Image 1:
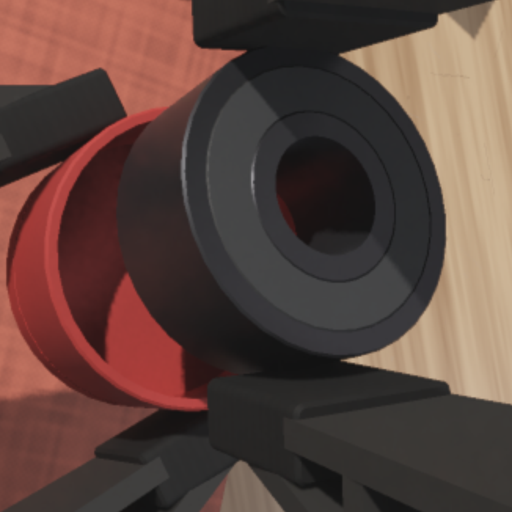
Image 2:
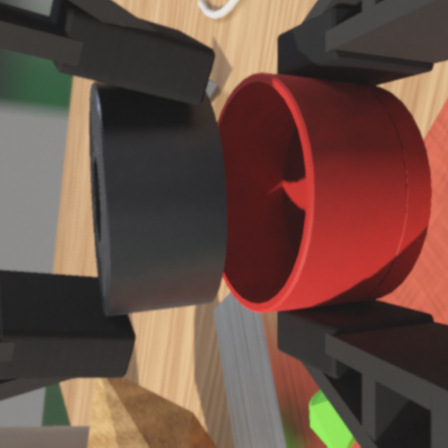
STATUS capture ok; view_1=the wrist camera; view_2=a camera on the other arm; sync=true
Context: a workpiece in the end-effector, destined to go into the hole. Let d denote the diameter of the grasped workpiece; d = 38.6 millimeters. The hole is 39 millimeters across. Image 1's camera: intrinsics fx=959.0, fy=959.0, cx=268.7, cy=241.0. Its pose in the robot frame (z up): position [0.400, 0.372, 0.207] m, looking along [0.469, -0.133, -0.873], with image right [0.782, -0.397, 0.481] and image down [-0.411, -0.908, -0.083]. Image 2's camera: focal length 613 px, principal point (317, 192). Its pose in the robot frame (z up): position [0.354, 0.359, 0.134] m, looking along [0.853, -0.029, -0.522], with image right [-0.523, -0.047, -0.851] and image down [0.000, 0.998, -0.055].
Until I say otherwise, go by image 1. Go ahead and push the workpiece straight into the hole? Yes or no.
No. Swing the workpiece's rear end 4° toward the bottom of the picture and 8° to the near side, pivoting on its leading end. Shift the workpiece 1 mm toward the bottom of the picture and 5 mm to the near side. Then guide it straight in.
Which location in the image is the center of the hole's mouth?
(198, 255)
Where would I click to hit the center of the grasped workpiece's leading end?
(250, 230)
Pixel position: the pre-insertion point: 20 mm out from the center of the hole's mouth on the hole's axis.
(263, 235)
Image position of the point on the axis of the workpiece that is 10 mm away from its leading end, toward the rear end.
(293, 210)
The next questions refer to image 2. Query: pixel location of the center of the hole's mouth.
(250, 192)
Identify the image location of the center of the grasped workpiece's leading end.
(198, 194)
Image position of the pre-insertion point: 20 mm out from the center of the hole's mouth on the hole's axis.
(137, 192)
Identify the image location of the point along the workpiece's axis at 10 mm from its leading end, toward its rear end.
(140, 197)
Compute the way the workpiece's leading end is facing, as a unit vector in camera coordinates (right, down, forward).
[0.92, -0.05, 0.39]
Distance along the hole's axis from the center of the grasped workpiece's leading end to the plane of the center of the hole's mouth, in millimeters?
8 mm
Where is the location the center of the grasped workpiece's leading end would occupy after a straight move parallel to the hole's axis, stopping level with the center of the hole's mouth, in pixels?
(238, 194)
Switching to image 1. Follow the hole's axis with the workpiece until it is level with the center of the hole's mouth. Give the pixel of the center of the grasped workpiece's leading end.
(226, 238)
